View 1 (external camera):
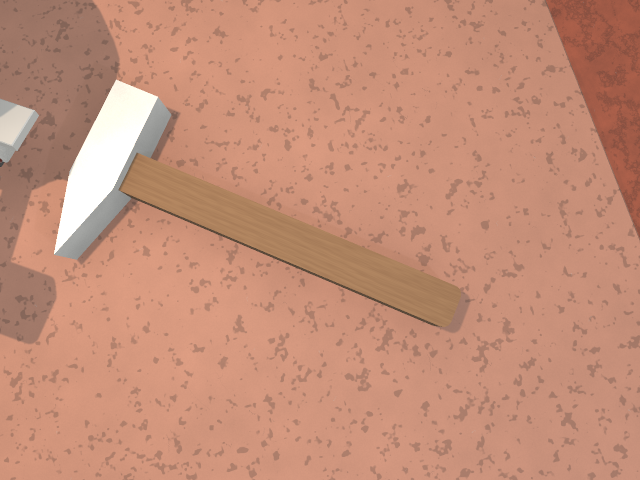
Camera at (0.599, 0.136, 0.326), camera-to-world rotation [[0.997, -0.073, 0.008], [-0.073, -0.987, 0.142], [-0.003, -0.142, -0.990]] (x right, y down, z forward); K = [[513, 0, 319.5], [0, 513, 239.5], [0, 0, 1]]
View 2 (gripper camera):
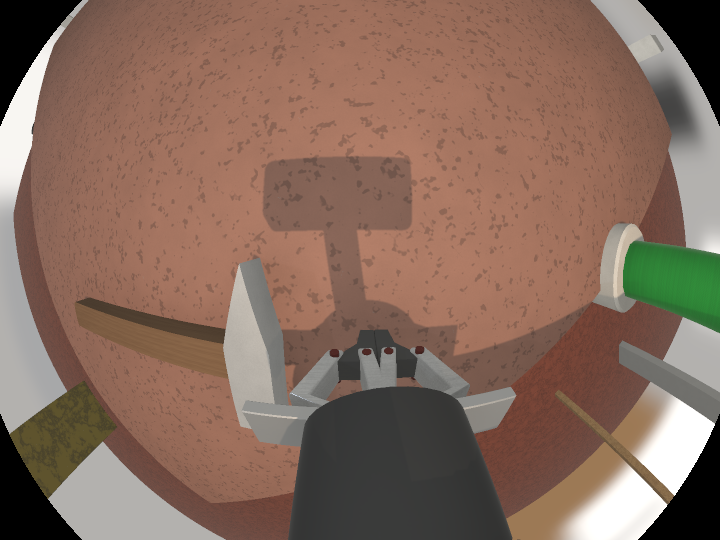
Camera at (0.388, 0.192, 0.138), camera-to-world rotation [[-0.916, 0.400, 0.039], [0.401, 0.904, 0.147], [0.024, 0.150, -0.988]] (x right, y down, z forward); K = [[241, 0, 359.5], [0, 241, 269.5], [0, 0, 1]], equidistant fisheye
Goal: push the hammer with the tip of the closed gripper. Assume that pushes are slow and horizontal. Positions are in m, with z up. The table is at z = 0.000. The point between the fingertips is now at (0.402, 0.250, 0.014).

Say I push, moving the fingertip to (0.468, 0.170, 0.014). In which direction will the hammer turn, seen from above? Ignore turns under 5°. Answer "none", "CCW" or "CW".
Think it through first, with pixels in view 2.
The push goes from (373, 338) to (214, 258).
In view 2, it goes mostly left.
The center of mass is at (238, 362).
The push's line passes above the center of mass.
Pushing left, above the center of mass, turns it counterclockwise.
Answer: CCW

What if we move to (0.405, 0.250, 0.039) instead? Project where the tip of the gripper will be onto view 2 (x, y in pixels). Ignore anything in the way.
(370, 363)

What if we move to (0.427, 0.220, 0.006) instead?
(312, 305)
